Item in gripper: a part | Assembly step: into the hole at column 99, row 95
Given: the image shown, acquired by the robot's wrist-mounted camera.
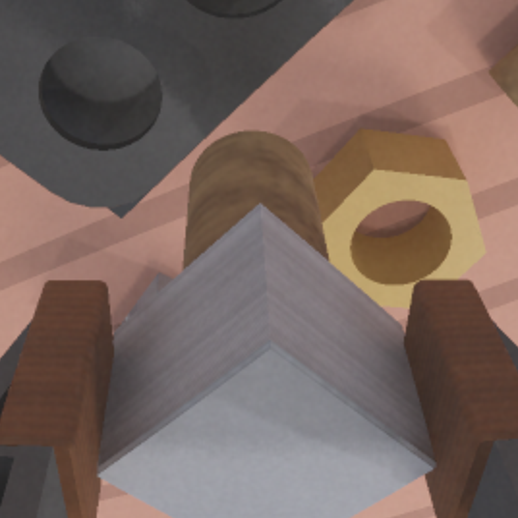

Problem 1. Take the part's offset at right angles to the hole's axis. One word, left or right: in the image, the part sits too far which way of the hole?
right

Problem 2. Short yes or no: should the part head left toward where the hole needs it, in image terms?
Yes

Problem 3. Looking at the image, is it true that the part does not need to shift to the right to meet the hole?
Yes

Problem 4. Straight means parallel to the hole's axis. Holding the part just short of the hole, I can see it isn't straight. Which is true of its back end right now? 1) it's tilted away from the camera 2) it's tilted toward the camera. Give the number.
2

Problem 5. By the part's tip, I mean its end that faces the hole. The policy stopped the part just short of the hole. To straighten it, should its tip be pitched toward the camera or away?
Its tip should be pitched toward the camera.

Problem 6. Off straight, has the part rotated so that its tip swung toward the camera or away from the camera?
Away from the camera

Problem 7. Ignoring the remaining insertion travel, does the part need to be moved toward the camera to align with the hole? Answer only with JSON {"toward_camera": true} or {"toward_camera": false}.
{"toward_camera": true}

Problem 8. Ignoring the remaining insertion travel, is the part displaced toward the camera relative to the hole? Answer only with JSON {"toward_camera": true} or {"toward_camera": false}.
{"toward_camera": false}
